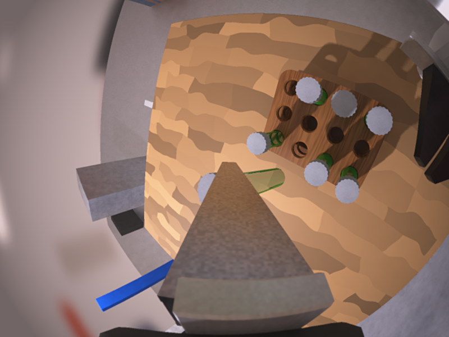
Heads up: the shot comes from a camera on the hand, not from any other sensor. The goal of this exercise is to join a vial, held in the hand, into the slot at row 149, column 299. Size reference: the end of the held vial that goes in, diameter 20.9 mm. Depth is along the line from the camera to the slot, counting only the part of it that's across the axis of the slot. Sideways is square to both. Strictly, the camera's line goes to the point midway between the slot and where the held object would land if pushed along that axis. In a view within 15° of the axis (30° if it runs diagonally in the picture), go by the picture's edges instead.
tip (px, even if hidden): [276, 177]
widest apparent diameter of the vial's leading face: 17 px
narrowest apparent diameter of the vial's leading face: 15 px
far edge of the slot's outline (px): [293, 153]
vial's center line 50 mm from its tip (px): [254, 183]
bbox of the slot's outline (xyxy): [292, 141, 307, 157]
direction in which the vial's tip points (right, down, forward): [0.62, -0.06, 0.78]
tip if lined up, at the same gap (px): [283, 158]
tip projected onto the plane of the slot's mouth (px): [293, 164]
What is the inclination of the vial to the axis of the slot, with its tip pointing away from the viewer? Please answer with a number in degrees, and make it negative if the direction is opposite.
7
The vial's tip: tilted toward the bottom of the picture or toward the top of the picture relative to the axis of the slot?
down
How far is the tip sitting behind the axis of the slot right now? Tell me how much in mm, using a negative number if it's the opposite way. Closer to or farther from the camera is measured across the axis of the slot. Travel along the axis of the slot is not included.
20
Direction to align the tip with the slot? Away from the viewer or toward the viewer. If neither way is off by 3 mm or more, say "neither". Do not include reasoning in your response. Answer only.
toward
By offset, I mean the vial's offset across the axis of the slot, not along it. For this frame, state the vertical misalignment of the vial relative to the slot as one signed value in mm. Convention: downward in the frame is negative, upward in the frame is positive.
-13 mm
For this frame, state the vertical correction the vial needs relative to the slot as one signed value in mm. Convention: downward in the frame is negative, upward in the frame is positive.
+13 mm
